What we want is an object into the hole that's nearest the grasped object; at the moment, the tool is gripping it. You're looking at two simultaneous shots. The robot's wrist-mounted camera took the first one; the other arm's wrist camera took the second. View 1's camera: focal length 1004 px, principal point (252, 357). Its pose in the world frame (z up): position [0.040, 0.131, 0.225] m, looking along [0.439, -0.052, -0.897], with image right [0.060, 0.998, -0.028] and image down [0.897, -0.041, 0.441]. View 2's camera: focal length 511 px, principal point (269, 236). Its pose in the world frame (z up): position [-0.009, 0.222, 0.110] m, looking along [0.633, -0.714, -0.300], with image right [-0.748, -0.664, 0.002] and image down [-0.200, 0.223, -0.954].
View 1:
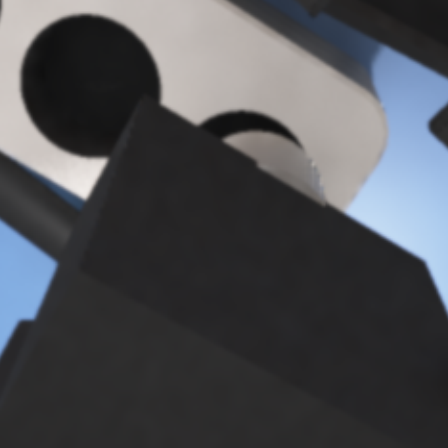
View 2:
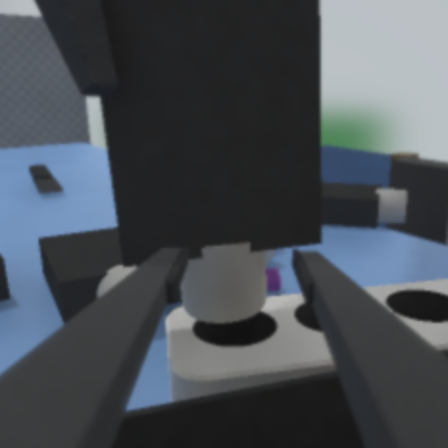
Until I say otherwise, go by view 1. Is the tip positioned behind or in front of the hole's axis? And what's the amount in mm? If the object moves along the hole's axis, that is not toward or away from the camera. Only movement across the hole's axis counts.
Behind, 0.9 mm
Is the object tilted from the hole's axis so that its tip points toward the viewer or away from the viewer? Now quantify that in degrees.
Toward, 1 degree
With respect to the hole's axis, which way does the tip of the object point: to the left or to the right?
Left
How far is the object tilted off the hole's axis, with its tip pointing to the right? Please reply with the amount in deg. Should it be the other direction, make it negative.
-2
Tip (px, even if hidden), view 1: (255, 197)
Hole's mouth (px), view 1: (241, 179)
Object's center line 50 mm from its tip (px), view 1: (260, 308)
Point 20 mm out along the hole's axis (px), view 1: (237, 211)
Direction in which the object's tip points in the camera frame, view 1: [-0.01, -0.46, 0.89]
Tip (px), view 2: (225, 303)
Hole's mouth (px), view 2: (235, 325)
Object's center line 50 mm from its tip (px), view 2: (213, 140)
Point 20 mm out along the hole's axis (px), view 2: (234, 266)
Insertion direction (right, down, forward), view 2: [0.00, 0.95, 0.30]
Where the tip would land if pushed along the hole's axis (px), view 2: (225, 327)
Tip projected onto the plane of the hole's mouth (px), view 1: (256, 185)
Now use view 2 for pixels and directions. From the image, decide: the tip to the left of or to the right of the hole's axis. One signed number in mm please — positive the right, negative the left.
-2.9
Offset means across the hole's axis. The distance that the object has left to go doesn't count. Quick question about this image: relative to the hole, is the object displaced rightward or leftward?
It's displaced leftward.
